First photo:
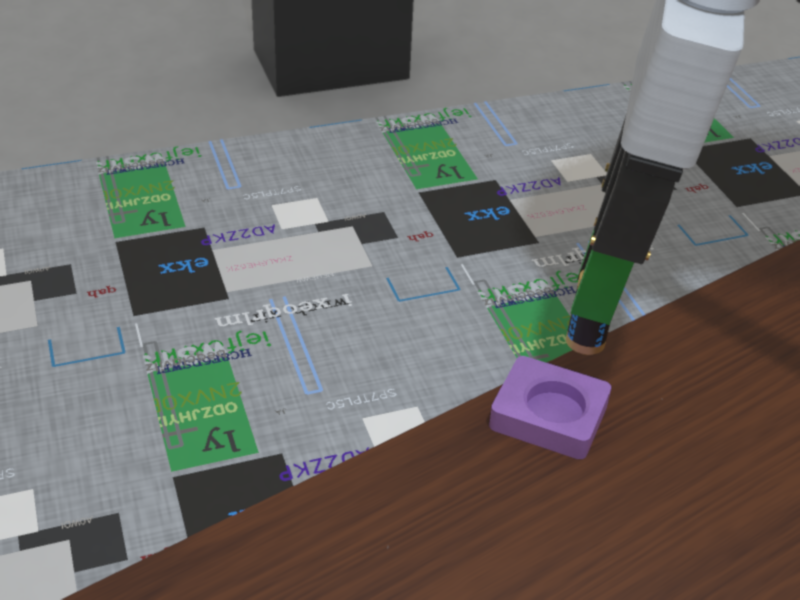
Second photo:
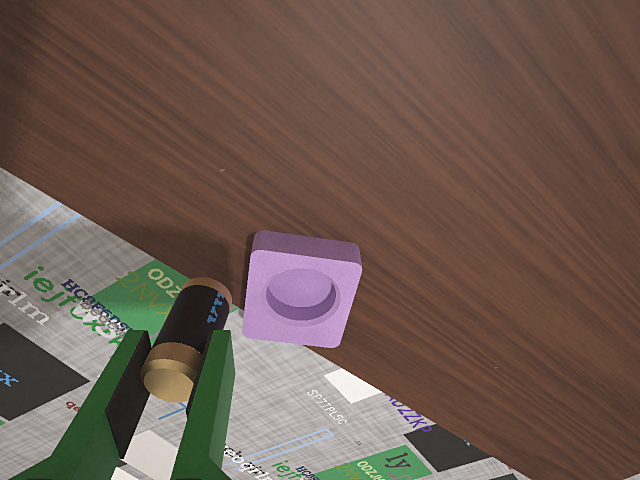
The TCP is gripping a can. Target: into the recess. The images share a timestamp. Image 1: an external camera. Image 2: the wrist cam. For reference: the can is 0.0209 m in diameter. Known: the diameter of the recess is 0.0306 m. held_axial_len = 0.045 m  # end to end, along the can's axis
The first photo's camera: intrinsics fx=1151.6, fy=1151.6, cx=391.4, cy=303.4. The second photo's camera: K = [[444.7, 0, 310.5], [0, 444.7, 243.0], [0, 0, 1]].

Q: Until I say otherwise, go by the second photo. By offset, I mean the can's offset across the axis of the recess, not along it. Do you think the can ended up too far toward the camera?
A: Yes
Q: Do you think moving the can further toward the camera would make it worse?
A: Yes
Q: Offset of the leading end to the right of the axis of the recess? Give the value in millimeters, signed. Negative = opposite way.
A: -38.6
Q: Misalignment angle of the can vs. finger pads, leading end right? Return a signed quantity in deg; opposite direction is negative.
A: 5
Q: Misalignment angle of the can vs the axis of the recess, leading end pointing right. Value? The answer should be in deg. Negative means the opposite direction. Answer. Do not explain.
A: 5
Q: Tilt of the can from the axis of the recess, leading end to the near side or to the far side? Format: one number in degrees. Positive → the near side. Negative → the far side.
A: -1
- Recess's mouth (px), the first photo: (556, 398)
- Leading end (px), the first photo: (584, 344)
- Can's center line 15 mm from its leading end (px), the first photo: (589, 322)
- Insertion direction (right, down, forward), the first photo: [-0.04, 0.76, 0.65]
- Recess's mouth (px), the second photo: (300, 298)
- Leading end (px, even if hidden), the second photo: (207, 294)
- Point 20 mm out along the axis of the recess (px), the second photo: (299, 333)
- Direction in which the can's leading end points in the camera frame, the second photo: [0.08, -0.56, 0.83]
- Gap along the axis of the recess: 6.9 mm
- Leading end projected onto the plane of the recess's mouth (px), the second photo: (211, 283)
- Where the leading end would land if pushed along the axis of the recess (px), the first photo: (582, 354)
